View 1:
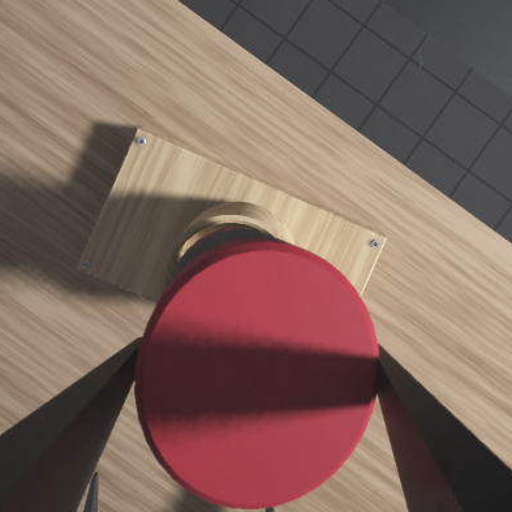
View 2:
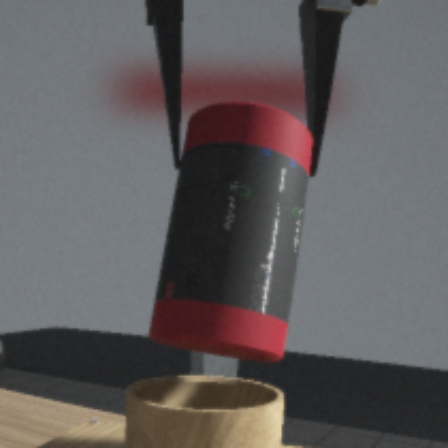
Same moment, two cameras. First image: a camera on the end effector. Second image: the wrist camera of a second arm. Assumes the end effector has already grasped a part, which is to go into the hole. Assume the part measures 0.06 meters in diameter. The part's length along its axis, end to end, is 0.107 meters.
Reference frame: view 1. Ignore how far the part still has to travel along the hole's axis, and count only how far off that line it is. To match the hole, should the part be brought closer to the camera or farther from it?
Farther
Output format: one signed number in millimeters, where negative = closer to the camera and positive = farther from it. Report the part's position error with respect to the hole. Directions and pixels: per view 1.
-3
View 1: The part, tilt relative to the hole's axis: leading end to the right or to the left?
Left
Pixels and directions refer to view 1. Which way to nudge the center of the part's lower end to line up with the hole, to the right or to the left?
Left
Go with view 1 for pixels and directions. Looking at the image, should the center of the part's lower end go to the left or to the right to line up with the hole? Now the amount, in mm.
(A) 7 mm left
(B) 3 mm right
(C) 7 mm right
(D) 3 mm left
D
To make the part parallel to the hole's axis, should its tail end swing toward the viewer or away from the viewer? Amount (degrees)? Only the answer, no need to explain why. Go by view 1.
14 degrees away
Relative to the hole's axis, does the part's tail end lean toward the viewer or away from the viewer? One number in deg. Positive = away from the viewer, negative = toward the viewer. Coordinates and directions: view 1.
-14
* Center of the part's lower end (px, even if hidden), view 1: [234, 293]
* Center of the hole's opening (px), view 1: [230, 284]
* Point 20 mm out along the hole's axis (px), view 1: [225, 300]
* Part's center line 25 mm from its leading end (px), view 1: [238, 304]
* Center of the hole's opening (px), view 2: [204, 391]
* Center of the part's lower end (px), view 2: [214, 350]
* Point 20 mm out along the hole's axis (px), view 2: [206, 346]
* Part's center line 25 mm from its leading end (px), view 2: [224, 295]
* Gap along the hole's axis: 18 mm
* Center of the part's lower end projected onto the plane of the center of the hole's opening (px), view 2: [213, 390]
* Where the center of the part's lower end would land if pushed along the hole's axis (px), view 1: [238, 279]
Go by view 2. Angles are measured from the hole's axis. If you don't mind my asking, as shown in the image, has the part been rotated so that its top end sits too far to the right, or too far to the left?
Its top end sits 8° too far to the right.
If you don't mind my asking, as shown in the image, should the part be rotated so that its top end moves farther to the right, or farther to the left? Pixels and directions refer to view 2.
Its top end should move 8° farther to the left.
